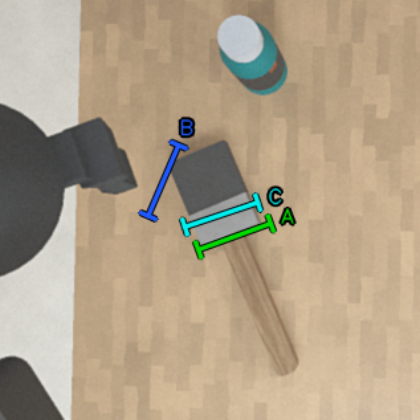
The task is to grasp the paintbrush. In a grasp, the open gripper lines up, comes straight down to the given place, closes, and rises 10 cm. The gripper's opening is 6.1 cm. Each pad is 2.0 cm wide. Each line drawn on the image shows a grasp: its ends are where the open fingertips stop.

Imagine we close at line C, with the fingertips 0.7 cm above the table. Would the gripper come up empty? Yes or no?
No
